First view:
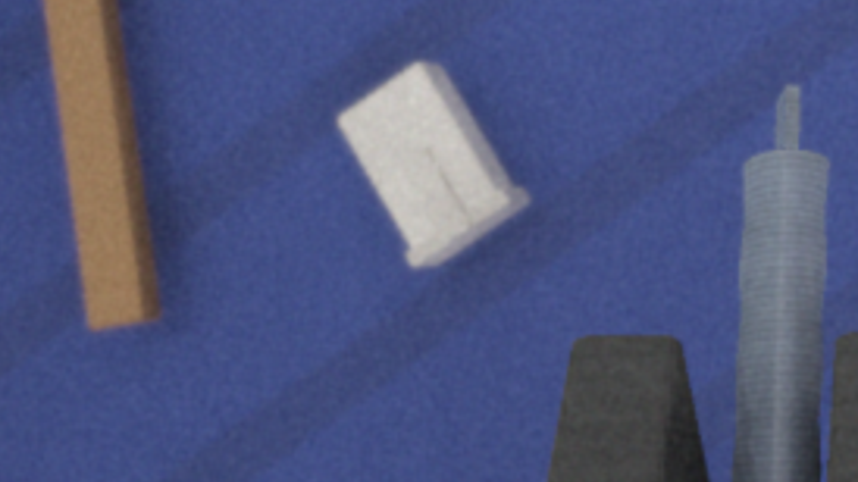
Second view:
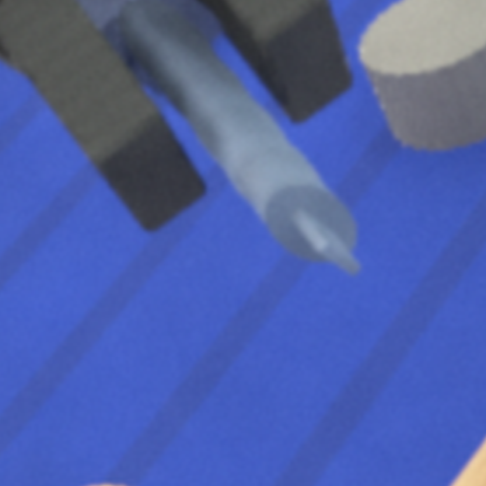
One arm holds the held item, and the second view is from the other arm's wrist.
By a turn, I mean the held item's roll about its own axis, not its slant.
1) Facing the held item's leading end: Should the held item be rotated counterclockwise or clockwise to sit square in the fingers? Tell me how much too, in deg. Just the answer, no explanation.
clockwise, 14 degrees
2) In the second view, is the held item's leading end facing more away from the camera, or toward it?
toward
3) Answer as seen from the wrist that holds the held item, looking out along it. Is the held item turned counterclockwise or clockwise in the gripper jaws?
clockwise
